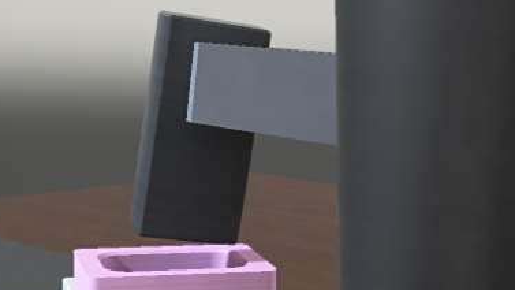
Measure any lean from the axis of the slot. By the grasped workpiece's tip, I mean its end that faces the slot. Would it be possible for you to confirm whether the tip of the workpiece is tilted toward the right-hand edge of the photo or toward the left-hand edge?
It is tilted toward the left-hand edge.
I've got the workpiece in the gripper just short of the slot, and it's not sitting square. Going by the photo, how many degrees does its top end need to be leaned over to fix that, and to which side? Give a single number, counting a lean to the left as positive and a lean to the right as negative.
8°
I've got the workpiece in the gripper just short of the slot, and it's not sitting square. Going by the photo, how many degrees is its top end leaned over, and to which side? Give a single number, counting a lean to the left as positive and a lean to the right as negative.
-8°
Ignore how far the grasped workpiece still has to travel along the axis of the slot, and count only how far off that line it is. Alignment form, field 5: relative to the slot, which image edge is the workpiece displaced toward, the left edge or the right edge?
Right edge
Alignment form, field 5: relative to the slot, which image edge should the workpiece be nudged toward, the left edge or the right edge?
Left edge
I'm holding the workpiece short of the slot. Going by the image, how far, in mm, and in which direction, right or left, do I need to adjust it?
1.9 mm, left
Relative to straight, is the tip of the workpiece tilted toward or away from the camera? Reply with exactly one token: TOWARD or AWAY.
AWAY
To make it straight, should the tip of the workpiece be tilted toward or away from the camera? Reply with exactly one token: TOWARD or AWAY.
TOWARD
